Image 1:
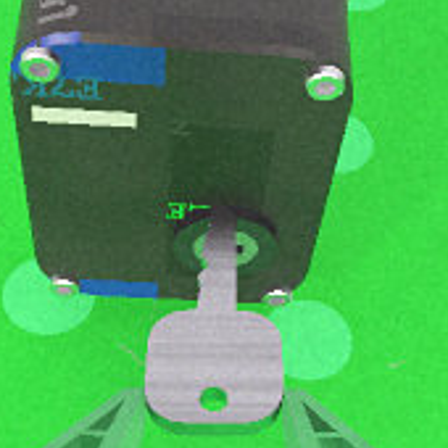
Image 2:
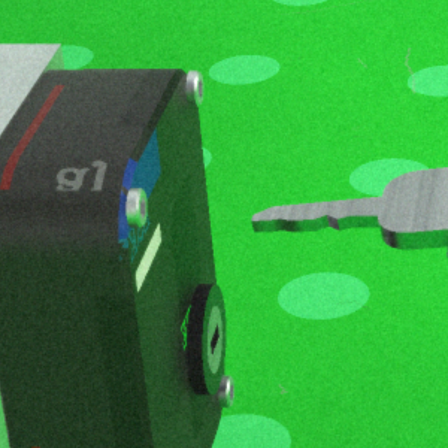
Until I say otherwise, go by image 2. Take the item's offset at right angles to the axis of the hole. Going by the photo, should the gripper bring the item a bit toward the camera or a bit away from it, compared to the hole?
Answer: A bit away from the camera, 15.6 mm.
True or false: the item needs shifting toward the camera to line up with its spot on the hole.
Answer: False
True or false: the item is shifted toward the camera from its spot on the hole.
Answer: True
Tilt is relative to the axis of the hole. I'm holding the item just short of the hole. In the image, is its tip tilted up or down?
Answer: Down
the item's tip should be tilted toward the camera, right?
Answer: yes
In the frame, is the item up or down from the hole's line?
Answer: It's up from the line in the frame.
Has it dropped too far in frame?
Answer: No
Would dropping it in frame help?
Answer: Yes
